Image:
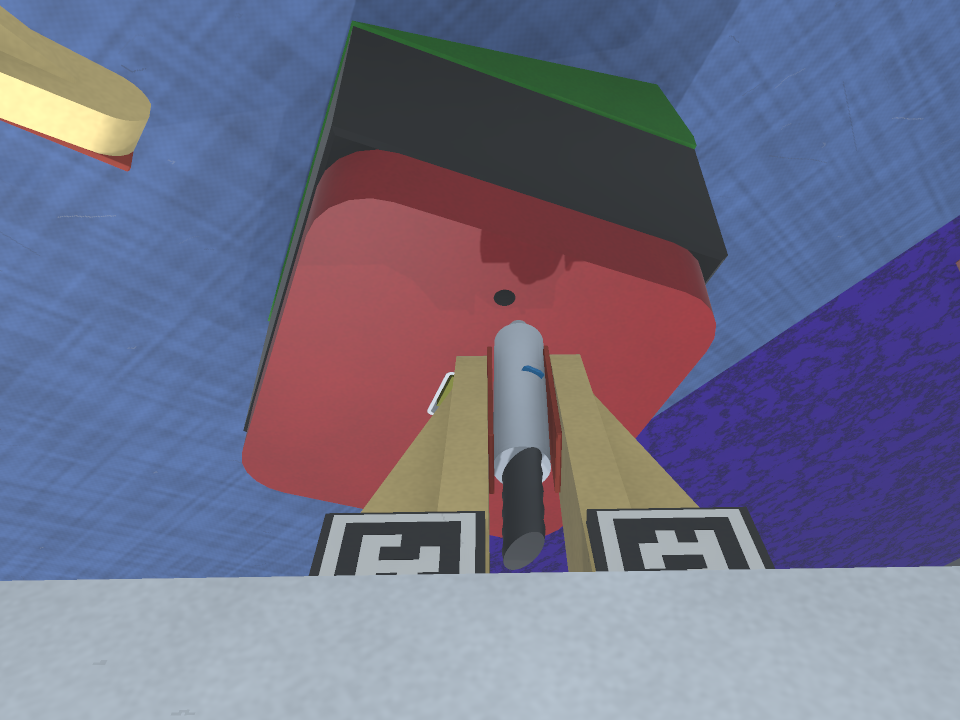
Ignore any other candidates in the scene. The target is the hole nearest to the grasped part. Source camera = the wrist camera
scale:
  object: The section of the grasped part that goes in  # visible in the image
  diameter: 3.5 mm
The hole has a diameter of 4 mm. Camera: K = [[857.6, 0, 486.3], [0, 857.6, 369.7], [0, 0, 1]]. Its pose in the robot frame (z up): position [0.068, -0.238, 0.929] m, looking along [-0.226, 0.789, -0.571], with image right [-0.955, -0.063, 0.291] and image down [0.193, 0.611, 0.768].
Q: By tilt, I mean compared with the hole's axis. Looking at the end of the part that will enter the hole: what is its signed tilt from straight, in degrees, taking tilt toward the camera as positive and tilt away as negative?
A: -9°

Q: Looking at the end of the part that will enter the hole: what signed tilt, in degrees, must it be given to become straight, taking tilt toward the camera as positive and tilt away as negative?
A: 9°

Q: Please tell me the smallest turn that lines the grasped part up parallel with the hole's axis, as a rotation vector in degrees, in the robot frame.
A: [-8, -2, 2]

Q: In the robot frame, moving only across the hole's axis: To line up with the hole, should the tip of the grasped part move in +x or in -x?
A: +x

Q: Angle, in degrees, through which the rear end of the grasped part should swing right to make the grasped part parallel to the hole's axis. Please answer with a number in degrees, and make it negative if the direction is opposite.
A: 1

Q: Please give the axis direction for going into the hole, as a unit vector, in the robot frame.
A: [-0.29, 0.10, -0.95]

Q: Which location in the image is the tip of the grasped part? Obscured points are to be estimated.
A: [518, 327]

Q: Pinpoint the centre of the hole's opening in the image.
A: [504, 297]

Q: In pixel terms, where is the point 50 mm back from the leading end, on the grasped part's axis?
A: [523, 549]

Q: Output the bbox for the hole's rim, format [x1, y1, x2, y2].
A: [493, 289, 515, 305]

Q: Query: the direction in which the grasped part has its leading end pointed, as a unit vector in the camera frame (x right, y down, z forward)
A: [0.02, -0.61, 0.79]

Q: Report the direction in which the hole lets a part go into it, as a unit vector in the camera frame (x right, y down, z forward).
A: [-0.01, -0.73, 0.69]

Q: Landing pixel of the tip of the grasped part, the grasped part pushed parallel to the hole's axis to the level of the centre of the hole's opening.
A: [516, 296]
